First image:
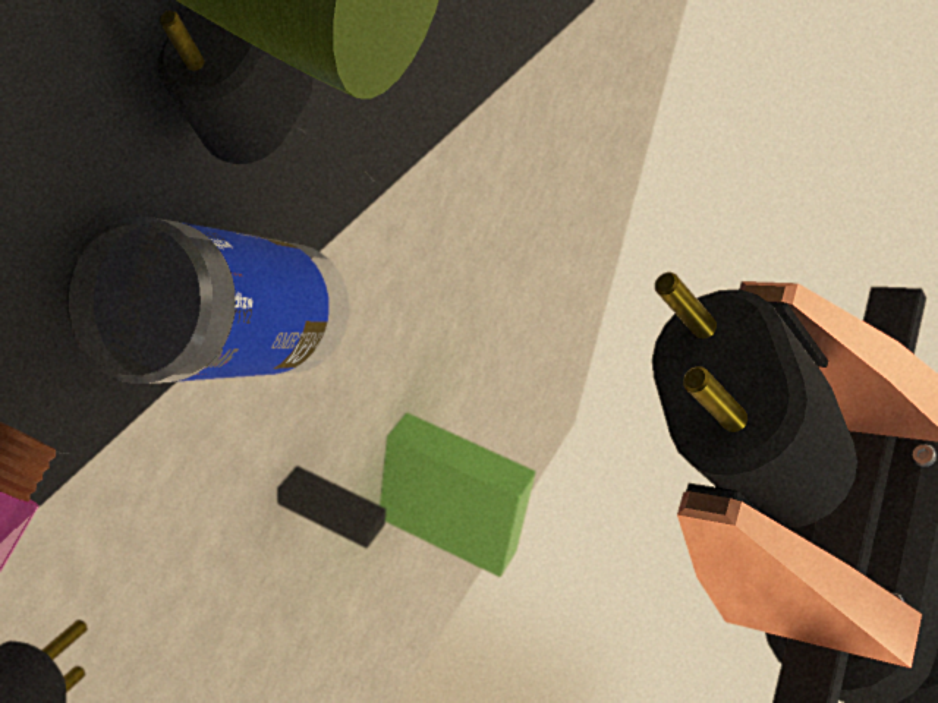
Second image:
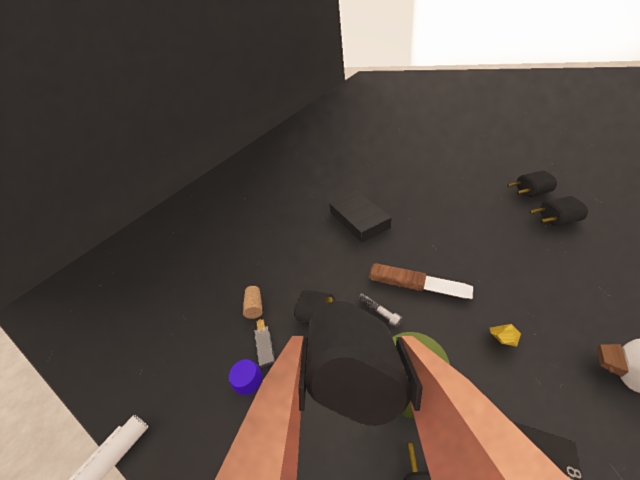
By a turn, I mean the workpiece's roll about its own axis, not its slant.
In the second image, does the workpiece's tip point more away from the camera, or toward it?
Away
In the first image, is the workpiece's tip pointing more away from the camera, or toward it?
Toward
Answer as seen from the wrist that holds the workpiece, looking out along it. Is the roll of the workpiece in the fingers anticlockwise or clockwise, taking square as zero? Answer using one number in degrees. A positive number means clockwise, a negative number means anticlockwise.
31
